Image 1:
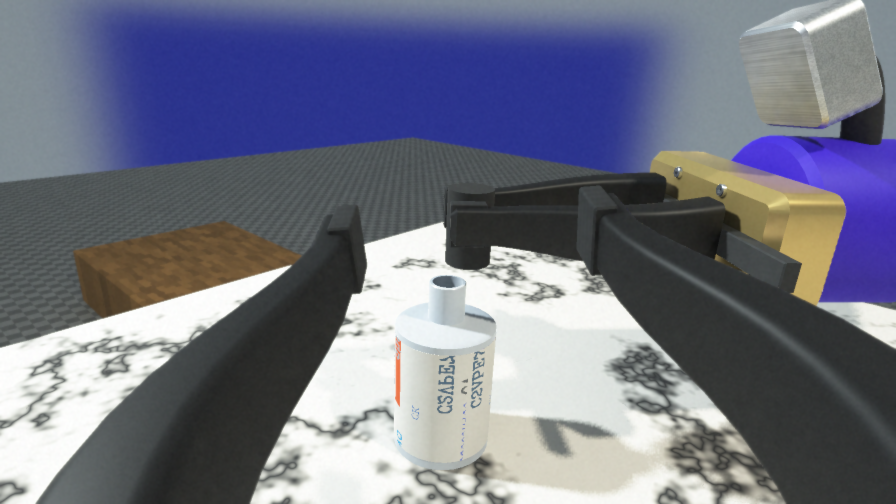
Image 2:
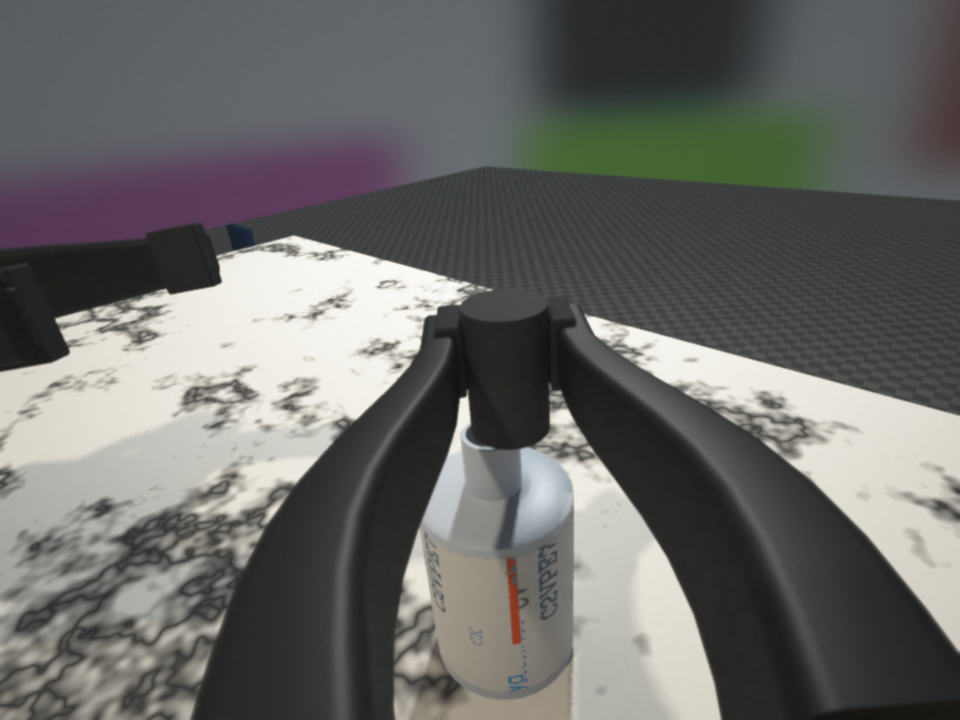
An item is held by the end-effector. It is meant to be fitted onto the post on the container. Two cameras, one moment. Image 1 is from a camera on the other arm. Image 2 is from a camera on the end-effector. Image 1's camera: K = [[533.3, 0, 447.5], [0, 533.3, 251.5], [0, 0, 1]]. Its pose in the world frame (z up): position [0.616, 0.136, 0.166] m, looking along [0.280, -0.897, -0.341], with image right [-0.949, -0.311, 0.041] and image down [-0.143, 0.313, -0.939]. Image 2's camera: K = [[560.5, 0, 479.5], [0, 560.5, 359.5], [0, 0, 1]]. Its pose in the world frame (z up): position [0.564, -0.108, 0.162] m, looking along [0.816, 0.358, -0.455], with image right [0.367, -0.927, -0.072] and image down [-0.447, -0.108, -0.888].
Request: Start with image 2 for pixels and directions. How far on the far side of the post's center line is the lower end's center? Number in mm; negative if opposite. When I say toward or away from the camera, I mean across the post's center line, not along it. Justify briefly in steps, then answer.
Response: Image 2: lower end at (510, 427), post at (489, 432)
Image 1: lower end at (467, 261), post at (447, 281)
Let g be the gap along the axis, d the offset away from image 2's camera, and s the offset to the right in image 2
s ≈ 5.3 mm
In image 2 it looks 0.9 mm out along the axis: 0.82 g + 0.57 d - 0.01 s = 0.9
In image 1 it looks 7.9 mm across the axis (right is positive): -1.0 d - 0.08 s = 7.9
Solving: g = 6.9 mm, d = -8.3 mm
Final answer: -8.3
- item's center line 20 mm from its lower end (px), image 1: (469, 216)
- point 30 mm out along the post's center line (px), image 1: (450, 212)
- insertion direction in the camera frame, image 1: [-0.04, 0.94, 0.34]
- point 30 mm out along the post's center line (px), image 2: (481, 327)
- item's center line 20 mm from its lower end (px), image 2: (506, 353)
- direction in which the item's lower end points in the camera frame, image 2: [0.07, 0.89, 0.45]
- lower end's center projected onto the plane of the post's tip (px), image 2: (511, 450)
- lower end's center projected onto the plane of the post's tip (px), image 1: (466, 277)

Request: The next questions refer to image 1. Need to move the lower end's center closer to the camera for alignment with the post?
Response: yes

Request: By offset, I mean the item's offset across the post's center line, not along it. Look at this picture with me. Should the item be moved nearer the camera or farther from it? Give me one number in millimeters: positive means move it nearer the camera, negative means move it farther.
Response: +6.1 mm
